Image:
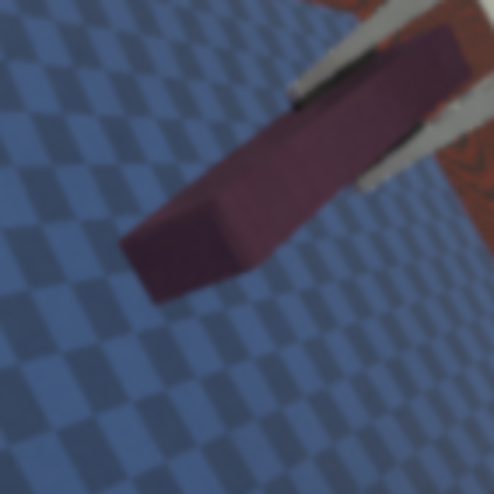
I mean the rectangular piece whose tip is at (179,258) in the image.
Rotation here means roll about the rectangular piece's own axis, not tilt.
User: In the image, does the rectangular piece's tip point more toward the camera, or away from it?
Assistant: Toward

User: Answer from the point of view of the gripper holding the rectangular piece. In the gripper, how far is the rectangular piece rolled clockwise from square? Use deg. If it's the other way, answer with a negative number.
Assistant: -9
